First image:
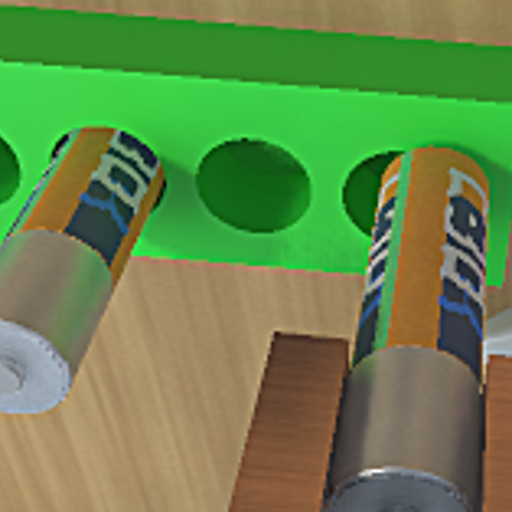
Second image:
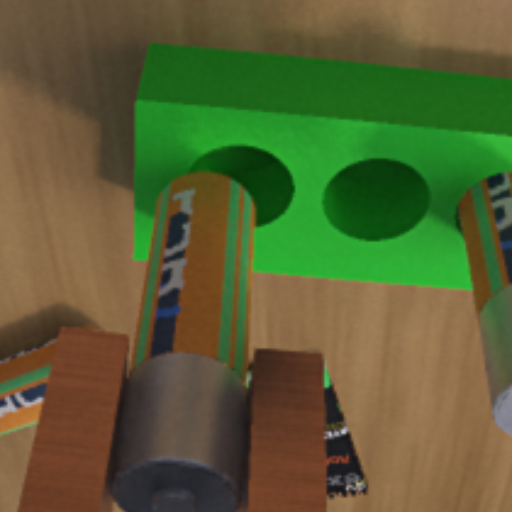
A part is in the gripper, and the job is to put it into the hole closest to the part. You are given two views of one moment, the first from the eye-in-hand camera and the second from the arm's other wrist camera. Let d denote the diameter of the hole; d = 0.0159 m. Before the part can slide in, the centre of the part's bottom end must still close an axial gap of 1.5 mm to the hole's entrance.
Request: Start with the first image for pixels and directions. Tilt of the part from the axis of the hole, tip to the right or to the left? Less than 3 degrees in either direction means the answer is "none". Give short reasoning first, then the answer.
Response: Tip at [435, 188]
30 mm back along its center line: [417, 359]
If it were straight, that would be at [420, 352]
The difference has a component of 2.1 px to the left
At about 9.14 px/mm, that's 2.1 / 9.14 = 0.2 mm
Its rear end leans asin(0.2 / 30) = 0° that way
Answer: none
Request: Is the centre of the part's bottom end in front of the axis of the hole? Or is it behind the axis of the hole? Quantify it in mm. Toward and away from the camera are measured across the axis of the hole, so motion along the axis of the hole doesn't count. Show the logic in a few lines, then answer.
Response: The first image: tip at [435, 188], hole at [400, 199]
The second image: tip at [205, 209], hole at [239, 188]
Let g be the gap along the axis, d the offset away from the first image's camera, and s the offset to the right in the first image
s ≈ 4.5 mm
In the first image it looks -2.1 mm out along the axis: 0.6 g + 0.8 d - 0.02 s = -2.1
In the second image it looks 3.5 mm out along the axis: 0.64 g - 0.77 d - 0.04 s = 3.5
Solving: g = 1.4 mm, d = -3.6 mm
Answer: In front, 3.6 mm
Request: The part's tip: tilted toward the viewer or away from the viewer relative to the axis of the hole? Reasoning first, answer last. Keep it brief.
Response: Tip at [435, 188]
30 mm back along its center line: [417, 359]
If it were straight, that would be at [420, 352]
The difference has a component of 7.6 px away from the viewer
At about 6.6 px/mm, that's 7.6 / 6.6 = 1.2 mm
Its rear end leans asin(1.2 / 30) = 2° that way, so its tip points toward the viewer
Answer: Toward
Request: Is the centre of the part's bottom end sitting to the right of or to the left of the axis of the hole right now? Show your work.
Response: Tip at [435, 188], hole at [400, 199]
Gap along the axis ≈ 1.5 mm
Pushed straight in, it lands at [435, 182]
Its miss has a component of 33.3 px to the right
Scale that way ≈ 7.42 px/mm
Offset = 33.3 / 7.42 = 4.5 mm
Answer: Right
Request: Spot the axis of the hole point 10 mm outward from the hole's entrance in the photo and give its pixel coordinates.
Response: [394, 246]
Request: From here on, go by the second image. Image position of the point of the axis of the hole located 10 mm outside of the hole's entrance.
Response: [236, 235]
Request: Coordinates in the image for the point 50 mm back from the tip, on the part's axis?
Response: [175, 498]
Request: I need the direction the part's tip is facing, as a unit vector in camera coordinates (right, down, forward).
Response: [0.07, -0.59, 0.81]
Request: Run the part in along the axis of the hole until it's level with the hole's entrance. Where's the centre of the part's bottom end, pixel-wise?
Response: [206, 203]
